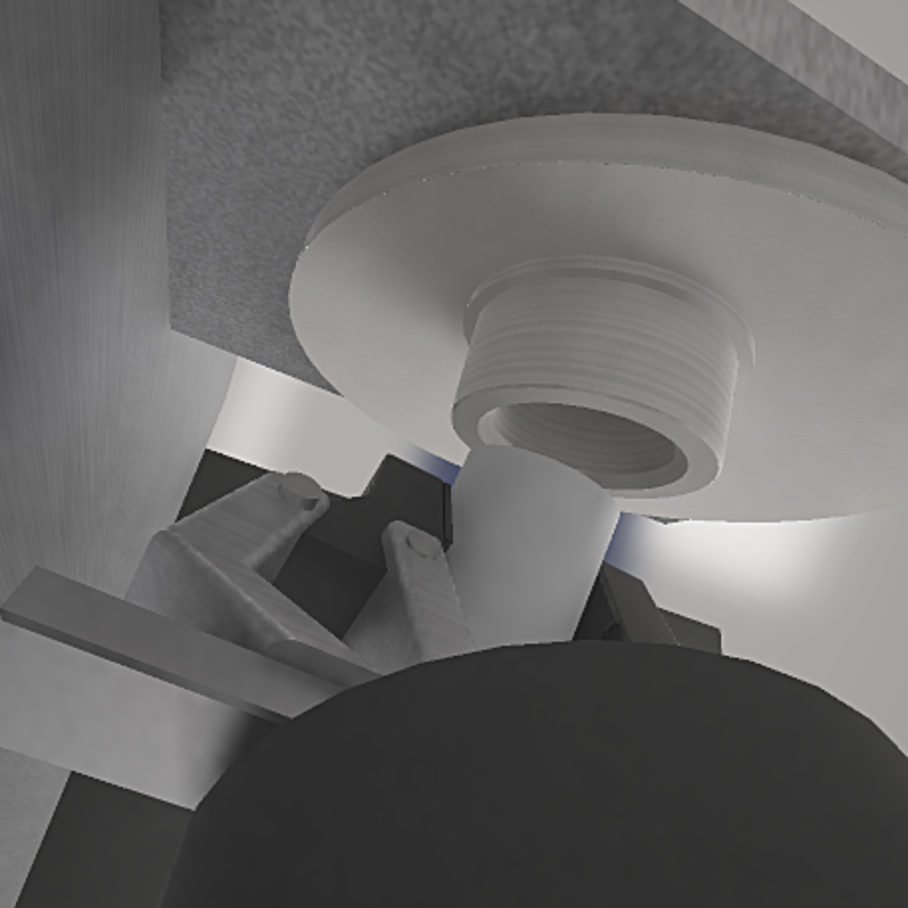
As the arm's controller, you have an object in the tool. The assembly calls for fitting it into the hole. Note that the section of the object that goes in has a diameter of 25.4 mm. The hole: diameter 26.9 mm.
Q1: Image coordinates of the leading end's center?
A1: [541, 487]
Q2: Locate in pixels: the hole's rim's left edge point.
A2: [490, 431]
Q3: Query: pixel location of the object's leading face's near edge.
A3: [547, 456]
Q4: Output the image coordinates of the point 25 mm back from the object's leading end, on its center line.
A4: [477, 635]
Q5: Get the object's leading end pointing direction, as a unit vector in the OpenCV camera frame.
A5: [0.42, -0.86, 0.30]
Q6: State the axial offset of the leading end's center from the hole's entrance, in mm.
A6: 4.4 mm
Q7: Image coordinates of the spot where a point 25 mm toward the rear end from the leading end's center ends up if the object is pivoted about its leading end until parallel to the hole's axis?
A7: [504, 645]
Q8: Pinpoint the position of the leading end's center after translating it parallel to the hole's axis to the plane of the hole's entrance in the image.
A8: [547, 461]
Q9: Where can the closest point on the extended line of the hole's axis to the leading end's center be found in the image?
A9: [572, 478]
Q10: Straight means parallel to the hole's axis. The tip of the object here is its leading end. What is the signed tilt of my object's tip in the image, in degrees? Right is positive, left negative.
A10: 10°
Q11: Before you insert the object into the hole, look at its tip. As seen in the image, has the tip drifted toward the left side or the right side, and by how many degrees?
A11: The right side, 10 degrees
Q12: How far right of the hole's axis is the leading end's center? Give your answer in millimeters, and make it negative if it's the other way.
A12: -4.3
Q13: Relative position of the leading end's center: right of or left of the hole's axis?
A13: Left
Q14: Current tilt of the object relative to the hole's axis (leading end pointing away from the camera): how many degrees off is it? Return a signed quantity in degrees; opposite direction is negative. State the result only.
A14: 2
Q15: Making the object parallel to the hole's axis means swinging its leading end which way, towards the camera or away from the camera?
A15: Towards
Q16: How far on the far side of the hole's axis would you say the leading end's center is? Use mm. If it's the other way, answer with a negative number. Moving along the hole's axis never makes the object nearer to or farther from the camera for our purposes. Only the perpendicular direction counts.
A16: 7.4
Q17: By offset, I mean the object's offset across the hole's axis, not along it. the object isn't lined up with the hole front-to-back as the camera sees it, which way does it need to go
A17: forward, toward the camera
